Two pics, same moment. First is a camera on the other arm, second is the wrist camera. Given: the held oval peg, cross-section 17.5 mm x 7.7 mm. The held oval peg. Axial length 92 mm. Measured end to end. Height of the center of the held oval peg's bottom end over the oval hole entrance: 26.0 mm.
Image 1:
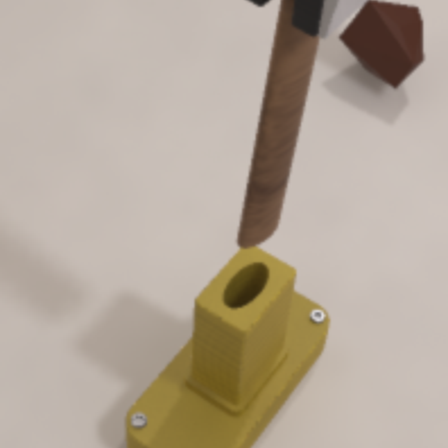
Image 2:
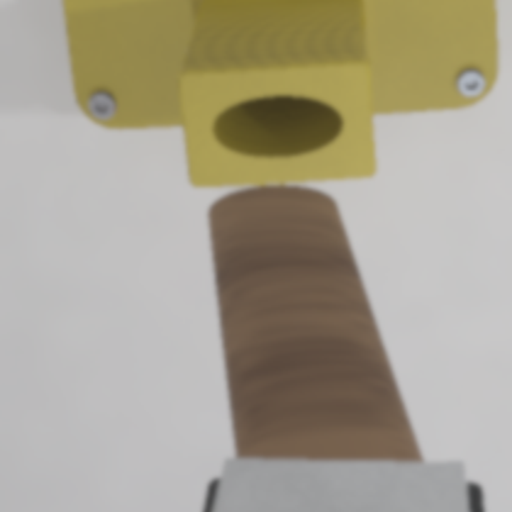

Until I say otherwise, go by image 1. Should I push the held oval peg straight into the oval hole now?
No. Tilt the held oval peg's rear end 3° left and 6° towards the camera, pivoting on its leading end. Turn it 4° counterclockwise, as seen from its rear end. Shift the held oval peg 1.5 mm left. Then push it straight in.
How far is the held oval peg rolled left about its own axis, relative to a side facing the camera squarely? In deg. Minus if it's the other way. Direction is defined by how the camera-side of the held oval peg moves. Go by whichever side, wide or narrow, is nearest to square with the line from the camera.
28
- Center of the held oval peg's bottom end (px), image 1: (257,233)
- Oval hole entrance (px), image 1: (246,285)
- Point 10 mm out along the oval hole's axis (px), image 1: (248,264)
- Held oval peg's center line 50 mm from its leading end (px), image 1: (286,91)
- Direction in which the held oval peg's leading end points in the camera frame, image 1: [-0.11, 0.73, 0.67]
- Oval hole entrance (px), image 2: (277,126)
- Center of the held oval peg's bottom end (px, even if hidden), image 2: (272,208)
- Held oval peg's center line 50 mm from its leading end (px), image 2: (316,403)
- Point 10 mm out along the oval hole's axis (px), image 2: (275,151)
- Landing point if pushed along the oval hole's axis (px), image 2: (278,137)
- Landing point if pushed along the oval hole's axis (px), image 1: (251,287)
